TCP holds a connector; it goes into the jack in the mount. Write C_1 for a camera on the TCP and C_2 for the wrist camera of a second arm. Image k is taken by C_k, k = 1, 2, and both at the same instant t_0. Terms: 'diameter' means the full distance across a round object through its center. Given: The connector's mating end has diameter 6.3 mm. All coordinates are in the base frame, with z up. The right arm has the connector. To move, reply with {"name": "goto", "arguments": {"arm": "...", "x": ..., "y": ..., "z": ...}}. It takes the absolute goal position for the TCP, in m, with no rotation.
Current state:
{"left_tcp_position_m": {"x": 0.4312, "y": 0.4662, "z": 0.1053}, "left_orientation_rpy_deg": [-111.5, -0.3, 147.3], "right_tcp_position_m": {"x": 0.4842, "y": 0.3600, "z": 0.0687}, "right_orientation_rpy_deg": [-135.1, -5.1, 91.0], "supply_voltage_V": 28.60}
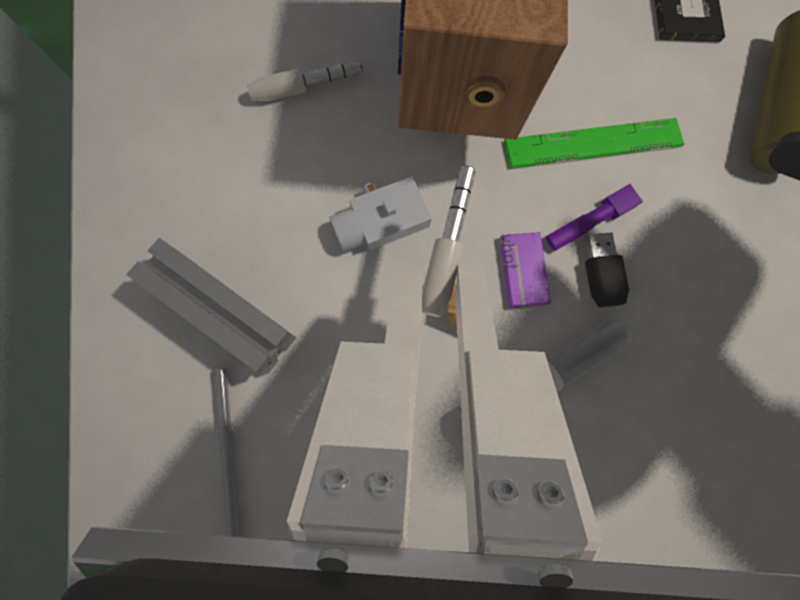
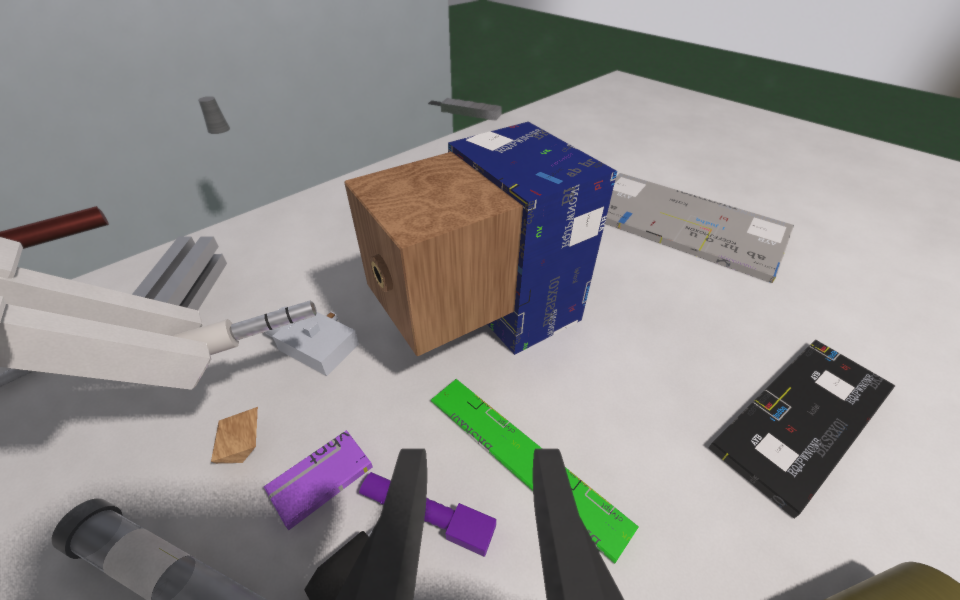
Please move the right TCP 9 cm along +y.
{"name": "goto", "arguments": {"arm": "right", "x": 0.4842, "y": 0.4500, "z": 0.0687}}
